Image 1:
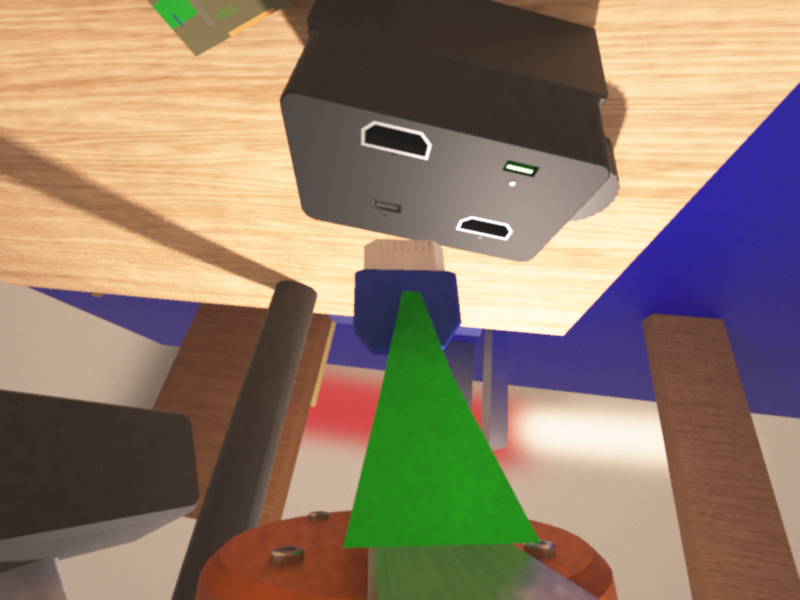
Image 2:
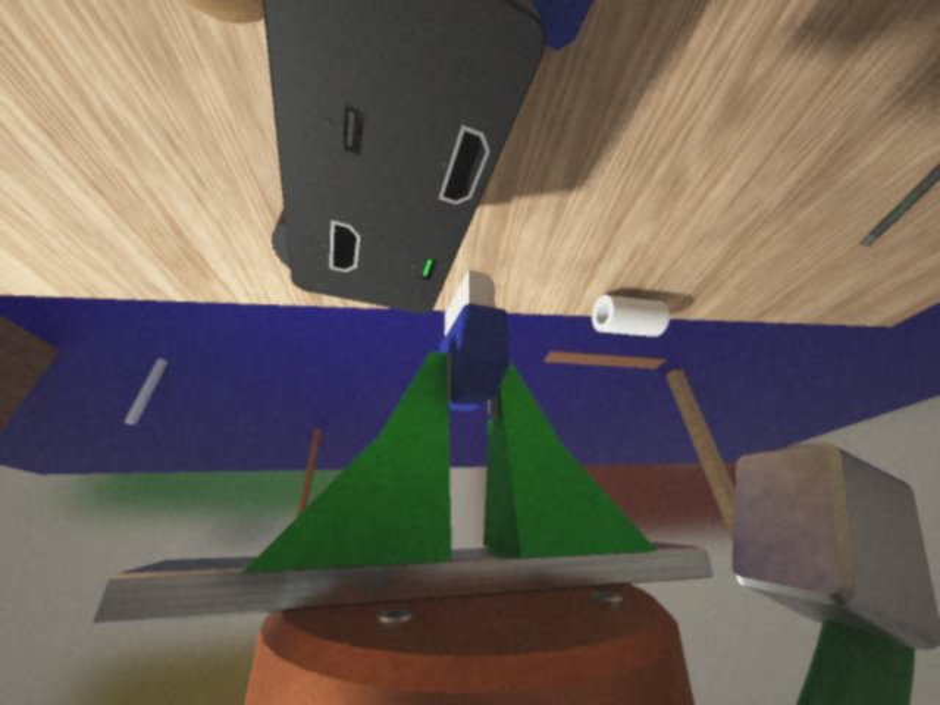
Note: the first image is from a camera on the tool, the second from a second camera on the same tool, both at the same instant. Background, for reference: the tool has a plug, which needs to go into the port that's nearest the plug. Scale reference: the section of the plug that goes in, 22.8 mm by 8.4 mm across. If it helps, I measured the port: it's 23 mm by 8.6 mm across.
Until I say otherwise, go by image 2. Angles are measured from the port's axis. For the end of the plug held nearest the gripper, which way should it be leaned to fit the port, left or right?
right

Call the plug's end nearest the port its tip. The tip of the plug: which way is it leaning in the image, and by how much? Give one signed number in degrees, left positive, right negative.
-3°

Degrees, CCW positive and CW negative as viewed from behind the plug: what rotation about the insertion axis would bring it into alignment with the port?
-3°

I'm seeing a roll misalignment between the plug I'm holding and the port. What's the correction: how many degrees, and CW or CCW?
3° CW

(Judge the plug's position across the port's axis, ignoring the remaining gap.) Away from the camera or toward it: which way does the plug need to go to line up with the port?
toward

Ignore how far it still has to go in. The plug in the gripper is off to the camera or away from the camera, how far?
Away from the camera, 9.5 mm.

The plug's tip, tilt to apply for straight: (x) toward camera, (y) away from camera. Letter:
y
